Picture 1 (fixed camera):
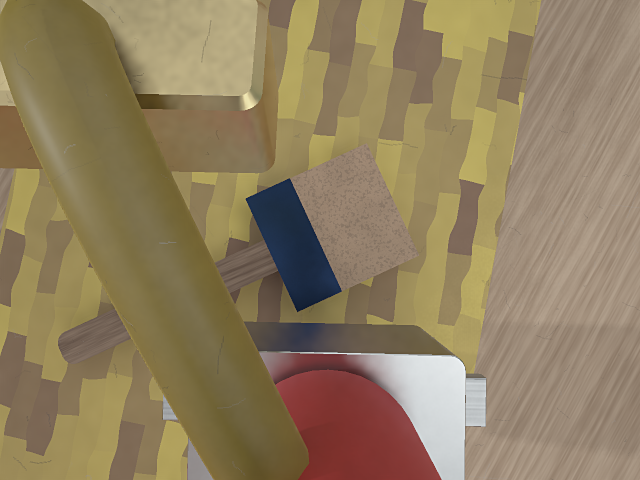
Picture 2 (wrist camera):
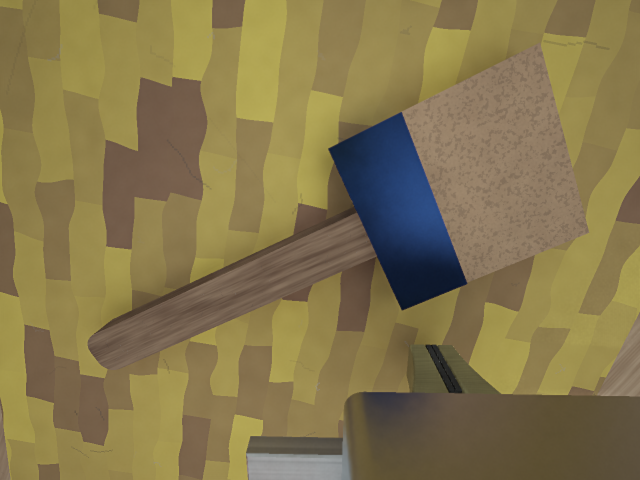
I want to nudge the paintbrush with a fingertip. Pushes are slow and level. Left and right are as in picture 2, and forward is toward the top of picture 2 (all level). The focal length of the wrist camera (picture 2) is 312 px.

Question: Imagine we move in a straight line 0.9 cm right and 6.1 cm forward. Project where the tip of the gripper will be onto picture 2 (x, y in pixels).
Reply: [469, 217]

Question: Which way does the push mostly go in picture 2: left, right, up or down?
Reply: up

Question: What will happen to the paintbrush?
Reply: It slides, and turns counterclockwise by about 15° (seen from above).
